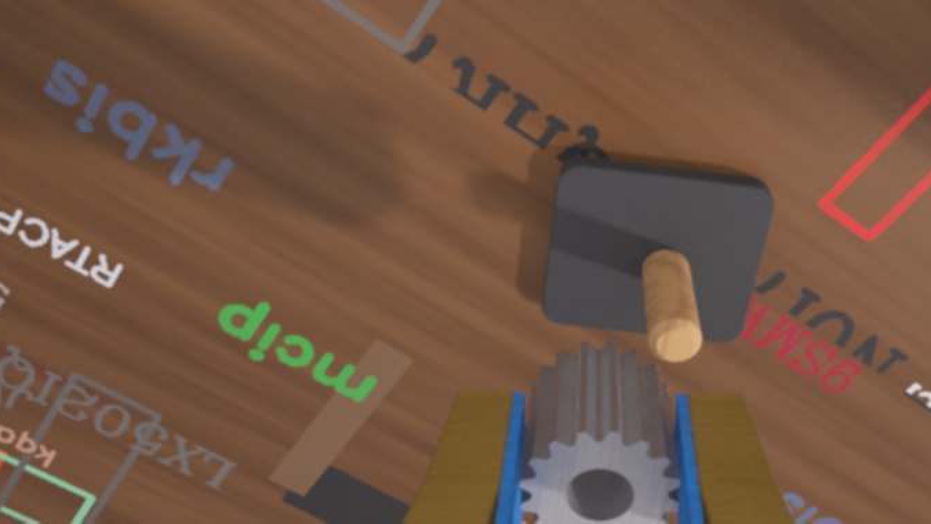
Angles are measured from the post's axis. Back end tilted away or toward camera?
toward
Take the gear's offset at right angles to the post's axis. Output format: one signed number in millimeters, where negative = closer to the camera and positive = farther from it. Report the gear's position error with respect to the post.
2.2
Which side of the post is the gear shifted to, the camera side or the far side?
The far side, 2.2 mm.
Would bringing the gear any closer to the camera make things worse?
No
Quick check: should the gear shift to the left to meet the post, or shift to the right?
It should shift to the right.
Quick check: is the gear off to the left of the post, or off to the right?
It's off to the left.
